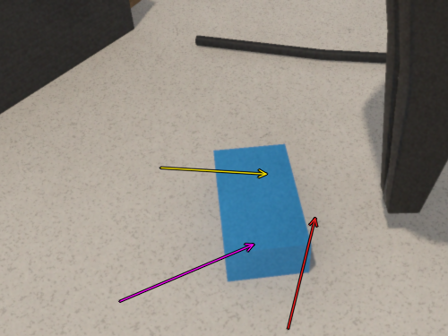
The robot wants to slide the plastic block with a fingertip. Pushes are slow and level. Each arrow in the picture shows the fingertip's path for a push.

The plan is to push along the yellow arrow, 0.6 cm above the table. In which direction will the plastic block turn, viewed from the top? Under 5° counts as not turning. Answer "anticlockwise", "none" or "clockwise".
clockwise
